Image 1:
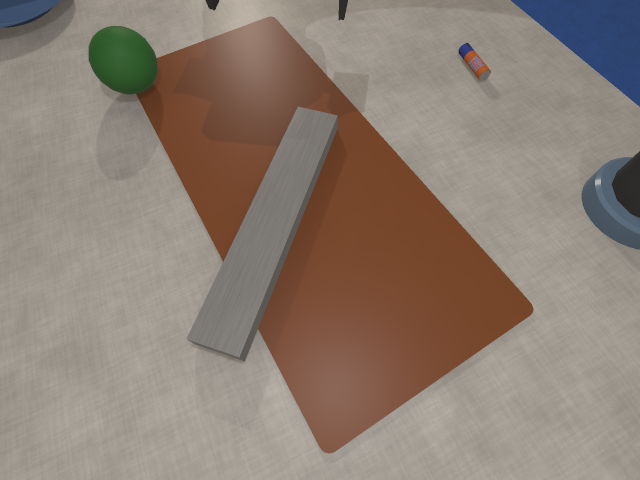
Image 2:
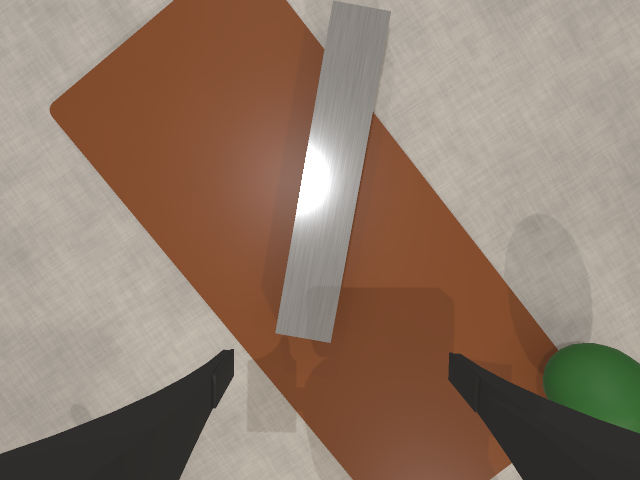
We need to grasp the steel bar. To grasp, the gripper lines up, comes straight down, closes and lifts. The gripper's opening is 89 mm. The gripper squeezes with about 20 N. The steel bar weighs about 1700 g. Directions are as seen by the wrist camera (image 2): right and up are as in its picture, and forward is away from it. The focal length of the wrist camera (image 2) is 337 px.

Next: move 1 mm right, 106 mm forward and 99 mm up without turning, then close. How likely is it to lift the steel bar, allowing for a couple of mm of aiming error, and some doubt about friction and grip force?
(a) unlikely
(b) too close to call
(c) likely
a

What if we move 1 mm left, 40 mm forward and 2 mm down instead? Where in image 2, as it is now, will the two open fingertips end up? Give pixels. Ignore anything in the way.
[251, 338] and [418, 341]

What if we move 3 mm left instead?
[227, 362] and [441, 365]

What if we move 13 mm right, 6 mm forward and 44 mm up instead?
[266, 255] and [472, 259]

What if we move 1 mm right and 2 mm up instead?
[236, 357] and [450, 361]

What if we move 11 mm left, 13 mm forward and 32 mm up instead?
[216, 281] and [413, 284]

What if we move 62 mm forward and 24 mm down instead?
[260, 364] and [409, 367]

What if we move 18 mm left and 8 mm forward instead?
[197, 355] and [400, 358]

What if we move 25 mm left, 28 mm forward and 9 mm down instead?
[198, 359] and [377, 362]
